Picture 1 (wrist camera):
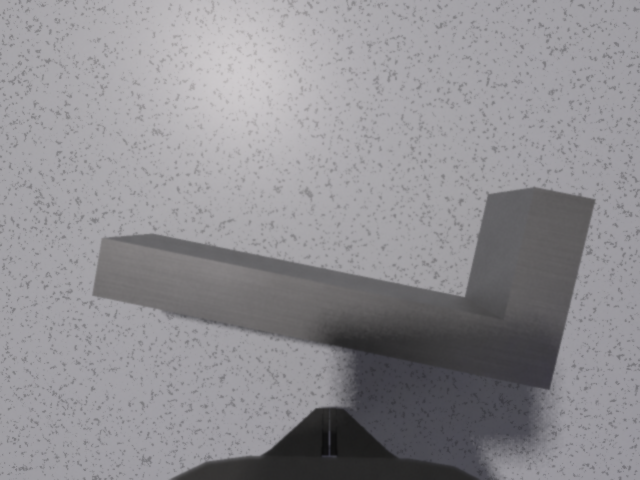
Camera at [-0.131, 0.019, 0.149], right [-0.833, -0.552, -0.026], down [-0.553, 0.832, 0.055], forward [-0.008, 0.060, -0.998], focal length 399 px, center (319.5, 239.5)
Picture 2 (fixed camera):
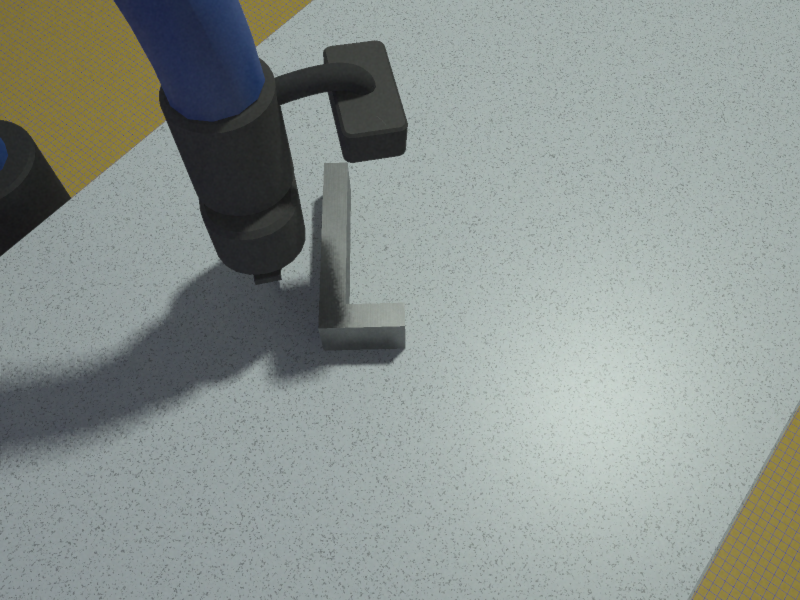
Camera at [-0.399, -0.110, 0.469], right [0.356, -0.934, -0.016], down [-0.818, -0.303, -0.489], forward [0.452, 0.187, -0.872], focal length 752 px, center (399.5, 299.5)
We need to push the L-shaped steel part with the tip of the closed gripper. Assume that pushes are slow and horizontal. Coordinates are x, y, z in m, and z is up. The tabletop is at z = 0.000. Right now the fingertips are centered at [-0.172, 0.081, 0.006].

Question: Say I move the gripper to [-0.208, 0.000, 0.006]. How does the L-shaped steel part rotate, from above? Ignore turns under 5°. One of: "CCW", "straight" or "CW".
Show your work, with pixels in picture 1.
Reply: The push goes from [329, 418] to [539, 293].
In picture 1, it goes mostly right.
The center of mass is at [368, 291]. Projected to the push's height, it's at [365, 285].
The push's line passes below the center of mass.
Pushing right, below the center of mass, turns it counterclockwise.
Answer: CCW
